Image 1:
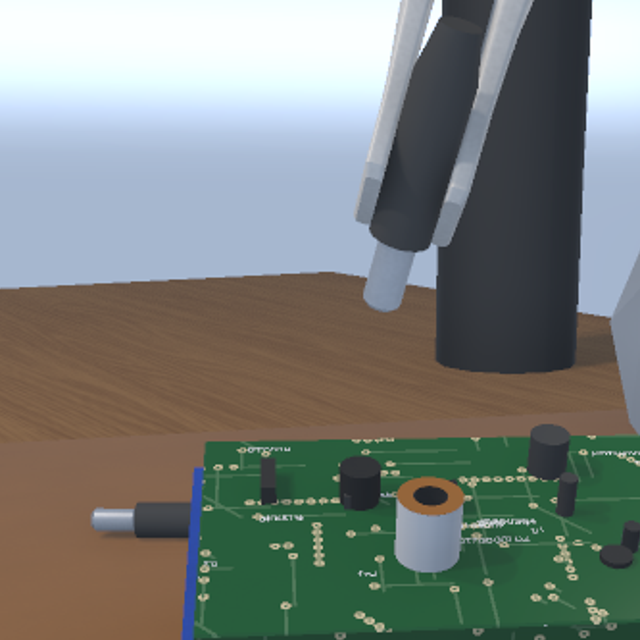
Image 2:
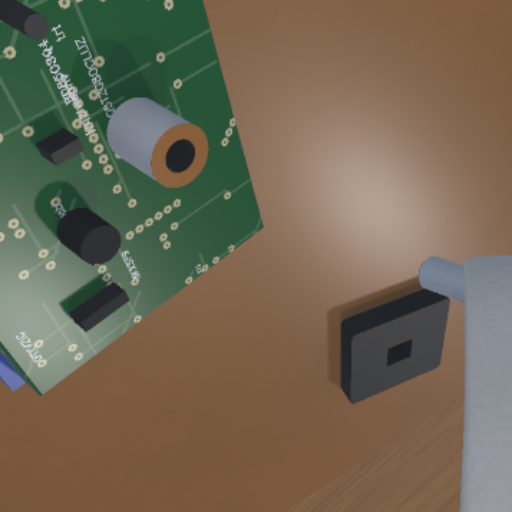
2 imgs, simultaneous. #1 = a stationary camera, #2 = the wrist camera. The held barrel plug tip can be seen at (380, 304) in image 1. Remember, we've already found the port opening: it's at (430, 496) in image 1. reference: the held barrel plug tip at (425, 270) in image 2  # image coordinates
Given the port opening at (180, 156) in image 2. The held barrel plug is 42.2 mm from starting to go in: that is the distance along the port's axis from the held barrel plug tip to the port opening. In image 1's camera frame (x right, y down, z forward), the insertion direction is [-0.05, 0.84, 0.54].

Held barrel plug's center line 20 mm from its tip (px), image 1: (417, 176)

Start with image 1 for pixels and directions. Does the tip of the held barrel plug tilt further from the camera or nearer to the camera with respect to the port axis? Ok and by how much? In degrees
1.4 deg further
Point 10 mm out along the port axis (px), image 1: (433, 446)
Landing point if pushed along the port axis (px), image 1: (371, 543)

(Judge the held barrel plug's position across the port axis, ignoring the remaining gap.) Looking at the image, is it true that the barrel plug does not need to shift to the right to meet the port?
No

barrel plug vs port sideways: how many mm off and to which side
9.3 mm, left
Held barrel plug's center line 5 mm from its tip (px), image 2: (450, 279)
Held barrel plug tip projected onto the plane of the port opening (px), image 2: (251, 167)
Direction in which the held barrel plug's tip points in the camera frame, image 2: [-0.78, -0.30, 0.55]
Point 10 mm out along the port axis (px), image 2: (219, 180)

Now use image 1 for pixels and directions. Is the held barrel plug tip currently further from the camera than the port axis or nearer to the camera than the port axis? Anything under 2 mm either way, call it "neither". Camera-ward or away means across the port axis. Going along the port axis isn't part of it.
Nearer

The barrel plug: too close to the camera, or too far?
Too close

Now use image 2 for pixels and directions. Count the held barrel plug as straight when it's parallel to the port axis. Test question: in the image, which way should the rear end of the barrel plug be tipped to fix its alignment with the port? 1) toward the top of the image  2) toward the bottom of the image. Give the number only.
2

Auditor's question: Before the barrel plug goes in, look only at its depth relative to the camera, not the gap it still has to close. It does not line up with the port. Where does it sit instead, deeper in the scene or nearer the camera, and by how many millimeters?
Deeper in the scene, 16.3 mm
